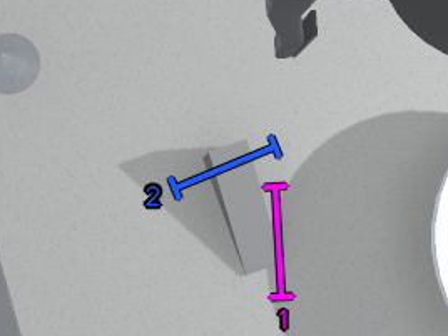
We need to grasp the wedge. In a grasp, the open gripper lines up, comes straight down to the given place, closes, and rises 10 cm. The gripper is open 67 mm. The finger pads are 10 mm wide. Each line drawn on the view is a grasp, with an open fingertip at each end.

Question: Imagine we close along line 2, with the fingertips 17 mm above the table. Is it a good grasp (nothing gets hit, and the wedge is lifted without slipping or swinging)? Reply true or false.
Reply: true
